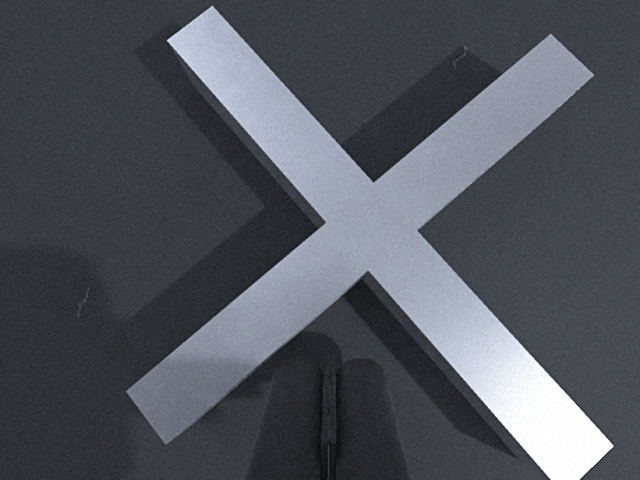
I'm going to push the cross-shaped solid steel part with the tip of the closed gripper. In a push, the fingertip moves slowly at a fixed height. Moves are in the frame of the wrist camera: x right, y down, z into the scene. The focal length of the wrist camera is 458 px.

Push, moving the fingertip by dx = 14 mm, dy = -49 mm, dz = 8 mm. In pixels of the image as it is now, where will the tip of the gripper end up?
(377, 195)

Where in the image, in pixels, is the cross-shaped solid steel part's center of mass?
(367, 234)

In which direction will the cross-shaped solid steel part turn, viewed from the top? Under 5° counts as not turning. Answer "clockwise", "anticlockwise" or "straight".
straight
